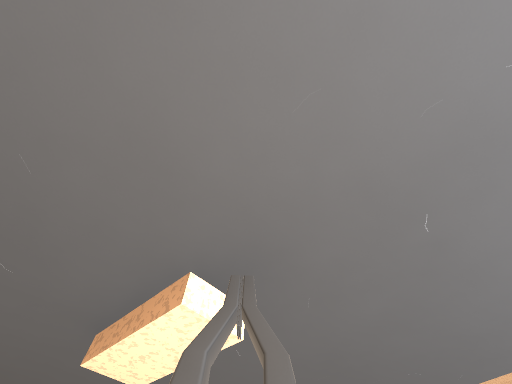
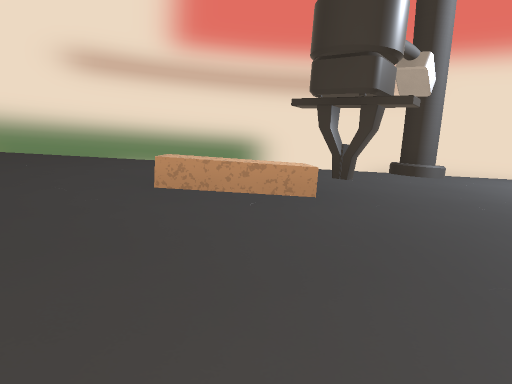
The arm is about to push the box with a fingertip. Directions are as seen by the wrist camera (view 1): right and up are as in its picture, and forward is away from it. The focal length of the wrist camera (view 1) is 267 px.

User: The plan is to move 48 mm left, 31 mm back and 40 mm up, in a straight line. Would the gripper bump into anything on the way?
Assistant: No
